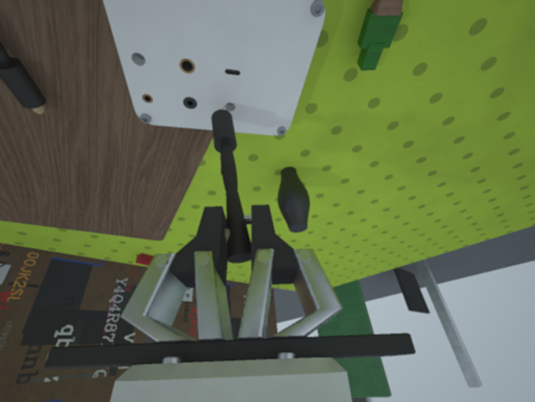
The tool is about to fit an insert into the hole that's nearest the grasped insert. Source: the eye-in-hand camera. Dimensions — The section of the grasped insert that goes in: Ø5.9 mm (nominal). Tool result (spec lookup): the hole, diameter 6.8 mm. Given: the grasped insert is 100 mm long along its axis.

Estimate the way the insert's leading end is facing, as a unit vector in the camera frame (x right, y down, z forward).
[-0.19, -0.82, 0.54]

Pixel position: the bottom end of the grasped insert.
(220, 111)

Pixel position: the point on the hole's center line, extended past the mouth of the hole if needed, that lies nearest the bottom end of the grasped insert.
(230, 110)

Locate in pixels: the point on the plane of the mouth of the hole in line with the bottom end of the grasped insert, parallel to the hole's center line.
(220, 108)

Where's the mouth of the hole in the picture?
(230, 107)

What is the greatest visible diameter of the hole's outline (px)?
11 px

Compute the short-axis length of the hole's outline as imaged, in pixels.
9 px

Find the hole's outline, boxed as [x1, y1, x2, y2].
[224, 102, 235, 111]

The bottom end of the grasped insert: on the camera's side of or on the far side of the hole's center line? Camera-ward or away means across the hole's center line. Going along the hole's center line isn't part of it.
far side

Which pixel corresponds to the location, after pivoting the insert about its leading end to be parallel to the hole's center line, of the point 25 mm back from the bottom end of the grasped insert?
(220, 138)

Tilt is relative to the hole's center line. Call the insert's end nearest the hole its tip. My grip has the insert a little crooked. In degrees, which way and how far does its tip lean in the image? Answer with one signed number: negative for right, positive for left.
6°

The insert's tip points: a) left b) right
a

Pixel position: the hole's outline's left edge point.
(224, 106)
